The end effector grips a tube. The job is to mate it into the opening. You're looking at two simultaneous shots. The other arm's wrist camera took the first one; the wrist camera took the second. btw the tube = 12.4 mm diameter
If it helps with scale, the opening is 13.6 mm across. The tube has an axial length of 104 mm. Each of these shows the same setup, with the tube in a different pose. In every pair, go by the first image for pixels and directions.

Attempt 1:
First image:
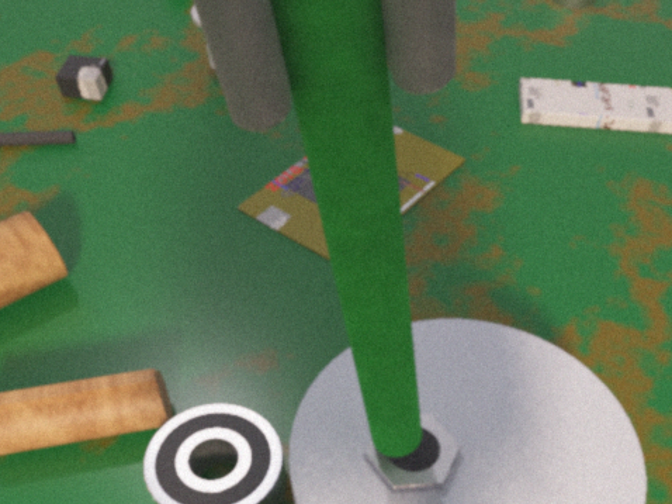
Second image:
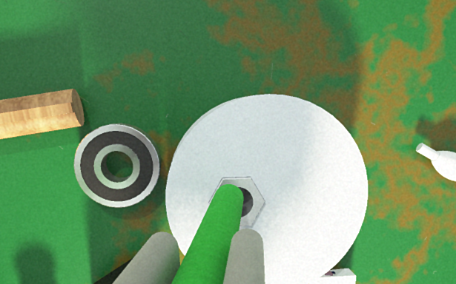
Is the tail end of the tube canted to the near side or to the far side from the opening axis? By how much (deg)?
near side, 2.1°
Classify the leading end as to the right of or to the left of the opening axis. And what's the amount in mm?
left, 4 mm
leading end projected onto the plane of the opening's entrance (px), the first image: [396, 440]
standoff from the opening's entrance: 2 mm

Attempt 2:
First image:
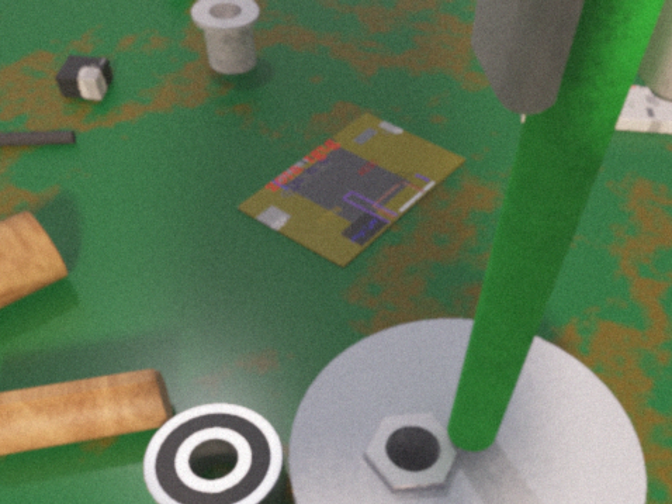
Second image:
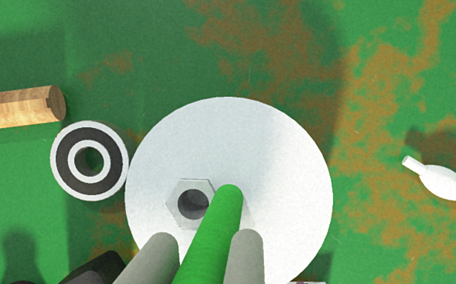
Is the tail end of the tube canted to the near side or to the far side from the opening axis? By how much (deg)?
0.0°
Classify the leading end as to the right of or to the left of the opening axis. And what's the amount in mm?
right, 13 mm
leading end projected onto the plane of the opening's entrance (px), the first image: [471, 432]
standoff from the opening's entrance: 1 mm

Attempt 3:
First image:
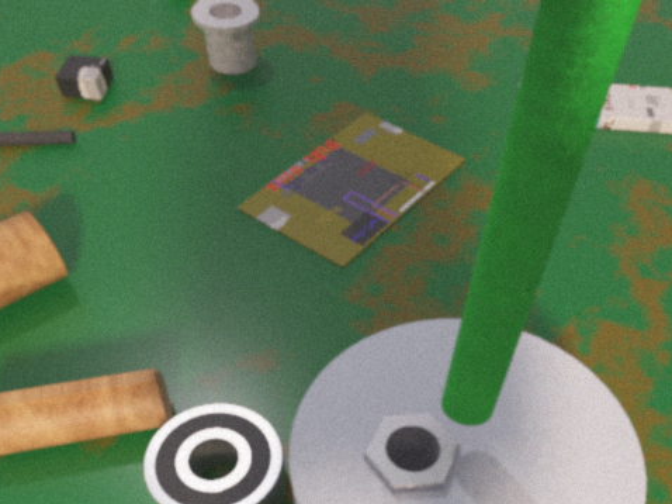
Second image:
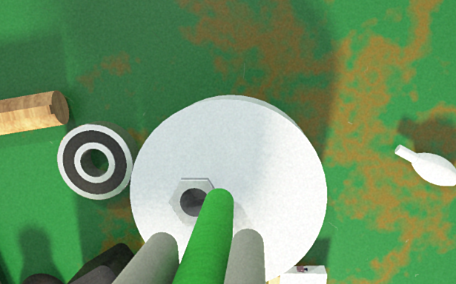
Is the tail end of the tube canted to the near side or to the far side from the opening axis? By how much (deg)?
far side, 6.7°
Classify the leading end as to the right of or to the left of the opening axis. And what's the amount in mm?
right, 10 mm
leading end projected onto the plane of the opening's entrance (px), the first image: [459, 433]
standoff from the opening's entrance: 11 mm

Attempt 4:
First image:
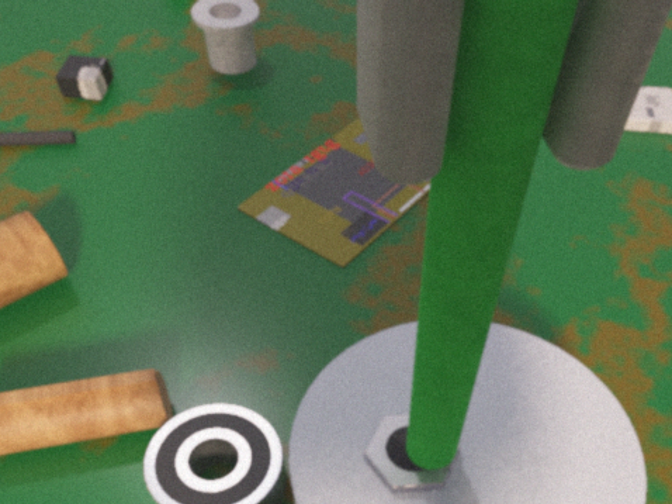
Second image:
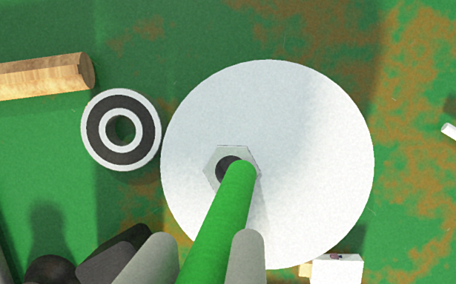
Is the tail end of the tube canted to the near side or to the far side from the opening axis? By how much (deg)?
near side, 7.0°
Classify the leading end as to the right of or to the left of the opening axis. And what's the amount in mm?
right, 4 mm
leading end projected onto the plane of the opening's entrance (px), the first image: [431, 449]
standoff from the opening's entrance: 1 mm
